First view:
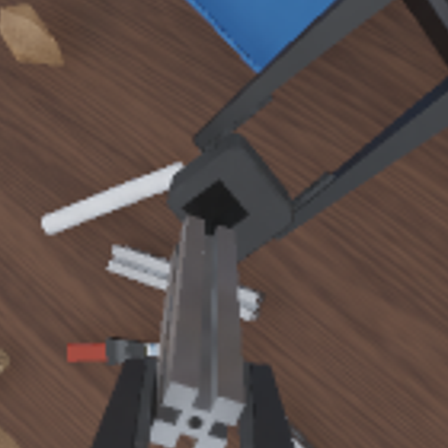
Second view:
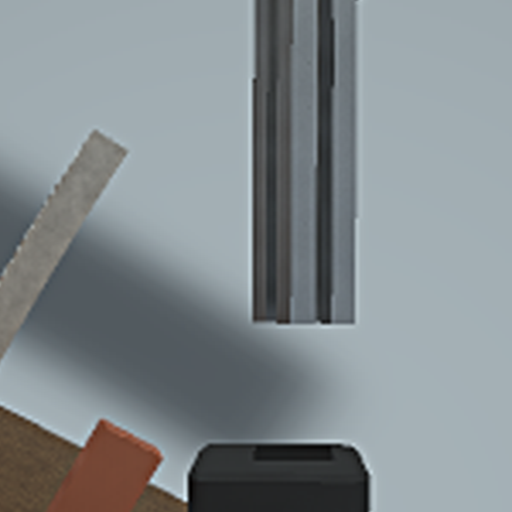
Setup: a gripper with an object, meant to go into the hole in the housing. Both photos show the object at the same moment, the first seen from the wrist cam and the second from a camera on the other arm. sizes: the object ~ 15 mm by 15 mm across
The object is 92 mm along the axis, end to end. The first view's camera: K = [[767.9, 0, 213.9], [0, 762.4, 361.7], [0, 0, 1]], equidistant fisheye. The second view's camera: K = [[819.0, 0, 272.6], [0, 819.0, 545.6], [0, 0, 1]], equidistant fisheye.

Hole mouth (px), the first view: [215, 211]
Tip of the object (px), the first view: [202, 244]
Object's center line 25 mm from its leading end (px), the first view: [201, 279]
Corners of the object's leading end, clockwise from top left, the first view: [187, 214], [235, 230], [217, 273], [170, 257]
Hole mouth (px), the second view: [294, 453]
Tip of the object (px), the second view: [302, 322]
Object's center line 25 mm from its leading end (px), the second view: [303, 201]
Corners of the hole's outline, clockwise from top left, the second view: [255, 445], [331, 446], [336, 461], [253, 460]
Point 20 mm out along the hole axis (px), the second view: [295, 355]
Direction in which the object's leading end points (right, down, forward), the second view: [-0.01, 0.95, 0.30]
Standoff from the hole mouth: 26 mm
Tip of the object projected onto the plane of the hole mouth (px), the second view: [300, 449]
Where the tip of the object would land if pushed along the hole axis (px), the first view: [204, 214]

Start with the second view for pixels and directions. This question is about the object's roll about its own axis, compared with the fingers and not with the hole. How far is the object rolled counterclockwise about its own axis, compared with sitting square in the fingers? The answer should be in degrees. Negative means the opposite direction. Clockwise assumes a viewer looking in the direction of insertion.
-18

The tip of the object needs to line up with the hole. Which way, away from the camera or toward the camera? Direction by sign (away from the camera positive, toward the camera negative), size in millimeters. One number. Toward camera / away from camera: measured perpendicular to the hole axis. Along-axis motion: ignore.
-4

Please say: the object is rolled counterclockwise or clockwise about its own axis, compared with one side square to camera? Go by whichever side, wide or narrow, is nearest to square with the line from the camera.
Counterclockwise

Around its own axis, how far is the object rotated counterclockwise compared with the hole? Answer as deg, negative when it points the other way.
31
